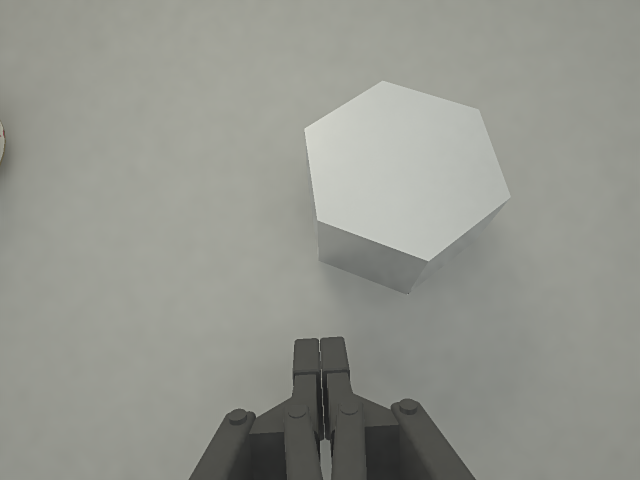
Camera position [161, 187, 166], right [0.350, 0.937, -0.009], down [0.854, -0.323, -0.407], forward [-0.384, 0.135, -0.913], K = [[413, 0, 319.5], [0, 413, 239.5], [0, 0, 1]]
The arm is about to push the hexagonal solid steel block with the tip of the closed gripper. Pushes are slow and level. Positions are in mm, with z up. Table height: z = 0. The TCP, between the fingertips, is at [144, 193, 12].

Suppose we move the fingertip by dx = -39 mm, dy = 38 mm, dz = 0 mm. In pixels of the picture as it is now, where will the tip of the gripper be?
[374, 241]

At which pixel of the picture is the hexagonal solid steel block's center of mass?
[395, 188]

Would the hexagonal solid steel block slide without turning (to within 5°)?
Yes.

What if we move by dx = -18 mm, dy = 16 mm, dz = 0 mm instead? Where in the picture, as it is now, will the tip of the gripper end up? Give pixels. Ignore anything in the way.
[343, 308]

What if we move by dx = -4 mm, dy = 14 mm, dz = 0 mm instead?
[353, 344]

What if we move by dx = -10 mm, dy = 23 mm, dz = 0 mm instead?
[367, 321]

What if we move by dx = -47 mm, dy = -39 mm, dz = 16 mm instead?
[171, 277]
